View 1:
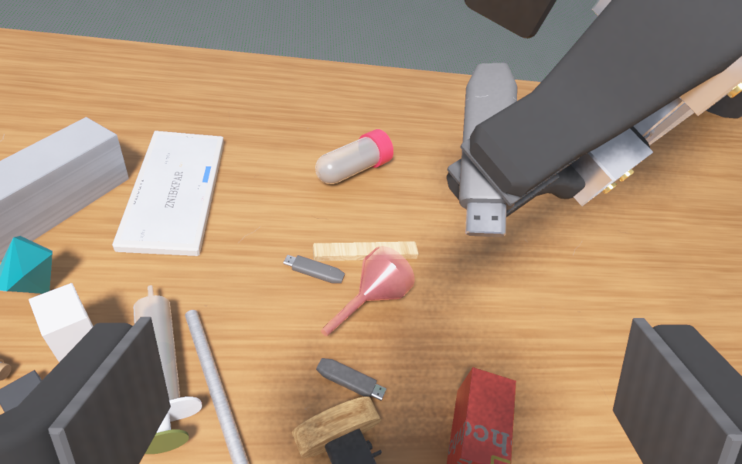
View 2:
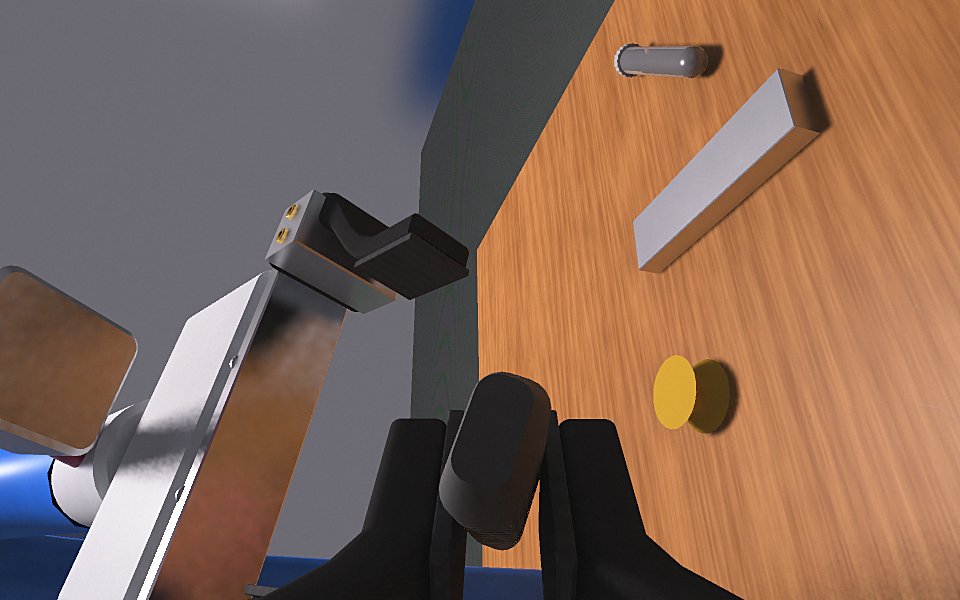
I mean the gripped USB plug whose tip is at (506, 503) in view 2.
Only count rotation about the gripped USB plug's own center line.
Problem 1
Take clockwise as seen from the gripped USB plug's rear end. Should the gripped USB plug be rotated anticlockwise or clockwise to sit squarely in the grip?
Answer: Anticlockwise
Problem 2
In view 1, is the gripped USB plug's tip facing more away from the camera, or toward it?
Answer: Toward
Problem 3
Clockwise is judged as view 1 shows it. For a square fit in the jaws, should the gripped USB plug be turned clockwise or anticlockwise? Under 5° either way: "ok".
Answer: Clockwise
